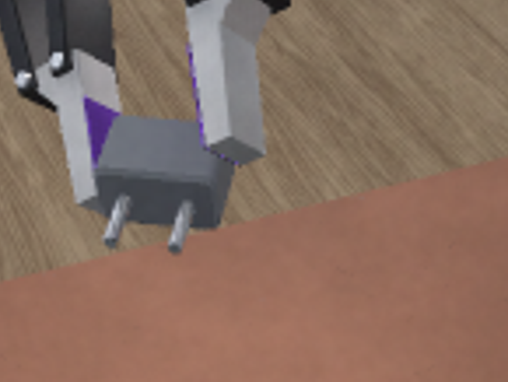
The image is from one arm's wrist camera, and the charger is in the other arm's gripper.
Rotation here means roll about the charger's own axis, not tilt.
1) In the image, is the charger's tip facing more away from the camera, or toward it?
toward
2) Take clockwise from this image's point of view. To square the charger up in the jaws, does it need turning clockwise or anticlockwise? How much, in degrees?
anticlockwise, 30 degrees
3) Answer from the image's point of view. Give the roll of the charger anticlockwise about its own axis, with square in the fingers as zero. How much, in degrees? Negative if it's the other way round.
-30
